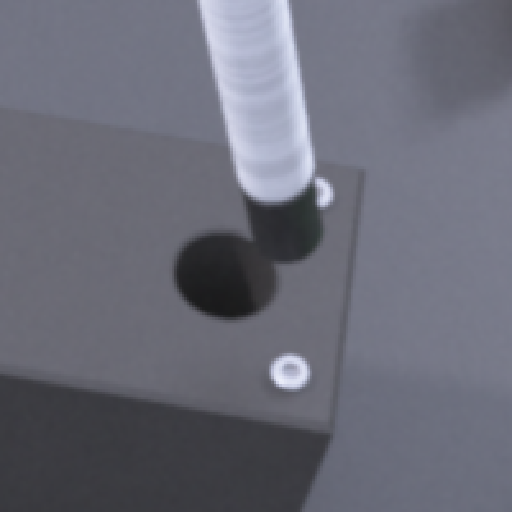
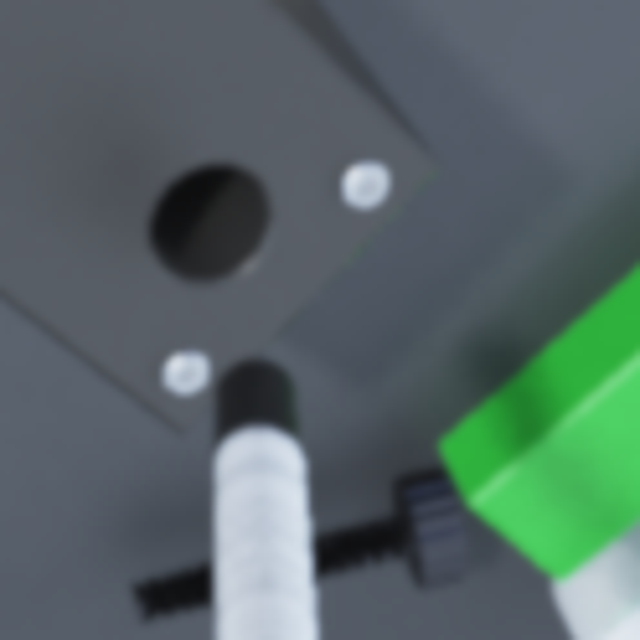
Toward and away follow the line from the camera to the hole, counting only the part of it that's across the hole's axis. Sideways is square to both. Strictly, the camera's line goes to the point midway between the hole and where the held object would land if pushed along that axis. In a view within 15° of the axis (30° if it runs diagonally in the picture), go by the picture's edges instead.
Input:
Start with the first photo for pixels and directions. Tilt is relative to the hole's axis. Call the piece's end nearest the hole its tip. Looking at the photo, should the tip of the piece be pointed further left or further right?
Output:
It should be pointed further left.
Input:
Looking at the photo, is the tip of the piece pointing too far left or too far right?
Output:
It's pointing too far right.
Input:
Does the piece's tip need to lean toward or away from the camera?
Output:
It needs to lean toward the camera.
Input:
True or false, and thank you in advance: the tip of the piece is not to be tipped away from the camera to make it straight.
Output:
True
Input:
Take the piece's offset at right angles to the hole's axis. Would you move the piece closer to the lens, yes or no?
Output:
No
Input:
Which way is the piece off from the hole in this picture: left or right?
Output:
right
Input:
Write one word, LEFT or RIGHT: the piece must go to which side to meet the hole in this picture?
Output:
LEFT
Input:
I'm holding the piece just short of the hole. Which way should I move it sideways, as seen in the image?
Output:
Left.
